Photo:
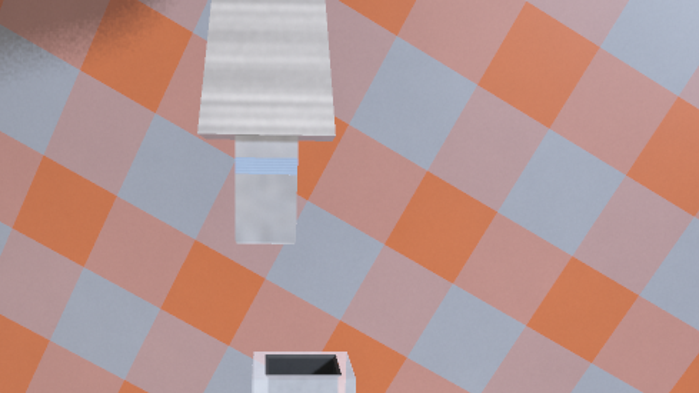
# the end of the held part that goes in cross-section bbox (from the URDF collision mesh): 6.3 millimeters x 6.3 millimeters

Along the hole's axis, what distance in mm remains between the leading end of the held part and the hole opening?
12.1 mm

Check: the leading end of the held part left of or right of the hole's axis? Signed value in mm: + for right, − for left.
-3.9

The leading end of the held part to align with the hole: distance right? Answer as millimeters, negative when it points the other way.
3.9

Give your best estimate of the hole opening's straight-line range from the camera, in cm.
8.4 cm

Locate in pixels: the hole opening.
(301, 364)

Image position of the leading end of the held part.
(266, 242)

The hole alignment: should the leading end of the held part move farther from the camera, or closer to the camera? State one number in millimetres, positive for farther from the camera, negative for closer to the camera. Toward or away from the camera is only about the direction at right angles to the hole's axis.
-5.6

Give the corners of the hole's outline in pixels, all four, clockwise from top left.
(268, 355), (333, 355), (338, 374), (268, 374)

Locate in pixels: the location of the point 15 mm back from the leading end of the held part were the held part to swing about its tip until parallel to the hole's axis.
(266, 93)

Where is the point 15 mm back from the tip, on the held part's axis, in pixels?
(268, 94)

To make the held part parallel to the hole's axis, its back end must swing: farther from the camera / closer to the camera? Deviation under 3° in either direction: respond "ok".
Closer

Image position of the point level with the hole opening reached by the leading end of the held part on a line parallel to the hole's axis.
(266, 350)

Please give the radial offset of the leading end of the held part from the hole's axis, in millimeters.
6.8
